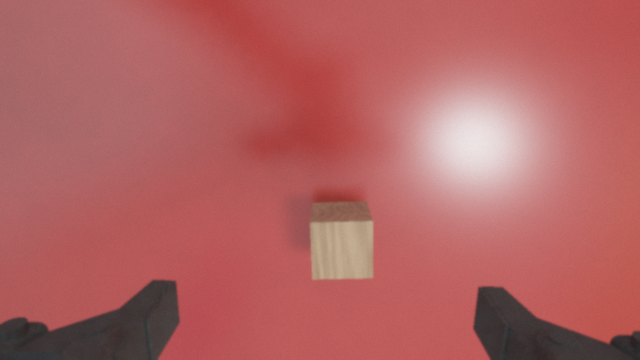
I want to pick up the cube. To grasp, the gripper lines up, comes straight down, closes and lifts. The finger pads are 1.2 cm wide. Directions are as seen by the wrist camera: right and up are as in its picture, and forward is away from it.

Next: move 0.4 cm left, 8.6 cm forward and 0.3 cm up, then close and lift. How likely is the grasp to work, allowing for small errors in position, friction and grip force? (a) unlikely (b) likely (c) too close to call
b
